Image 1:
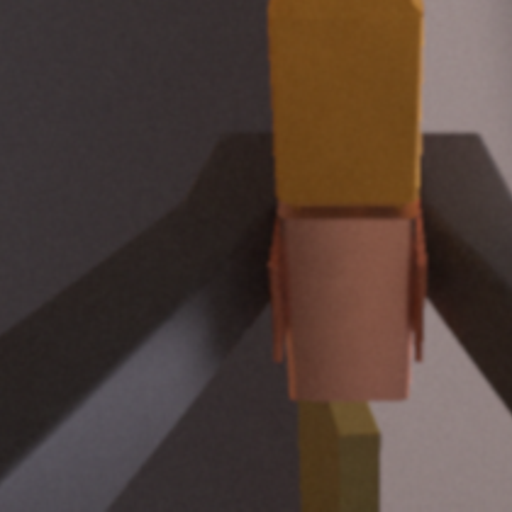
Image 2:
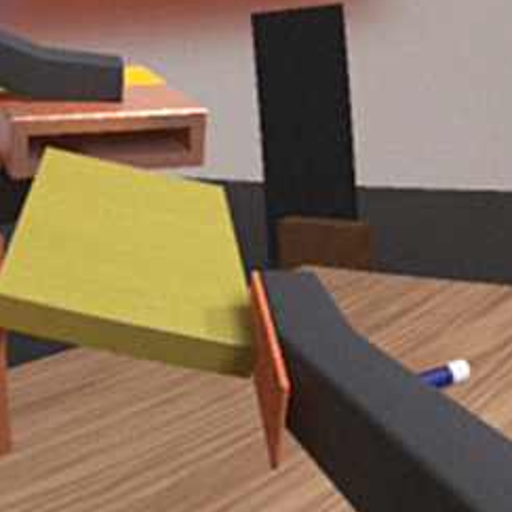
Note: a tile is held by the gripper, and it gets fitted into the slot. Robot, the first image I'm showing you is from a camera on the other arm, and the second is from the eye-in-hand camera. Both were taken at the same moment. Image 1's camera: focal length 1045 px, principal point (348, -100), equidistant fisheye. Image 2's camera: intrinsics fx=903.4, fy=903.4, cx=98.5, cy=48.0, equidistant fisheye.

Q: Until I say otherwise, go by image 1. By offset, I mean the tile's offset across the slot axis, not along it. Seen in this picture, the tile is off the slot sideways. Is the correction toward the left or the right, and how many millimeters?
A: Toward the right, 2.3 mm
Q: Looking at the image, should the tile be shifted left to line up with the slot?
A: No
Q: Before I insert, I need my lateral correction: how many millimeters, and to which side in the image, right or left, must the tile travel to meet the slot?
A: 2.3 mm, right
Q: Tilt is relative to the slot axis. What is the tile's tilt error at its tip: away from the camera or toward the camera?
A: The tip is off by 17° away from the camera.
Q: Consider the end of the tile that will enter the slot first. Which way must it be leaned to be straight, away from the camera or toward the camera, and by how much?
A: Toward the camera, 17°
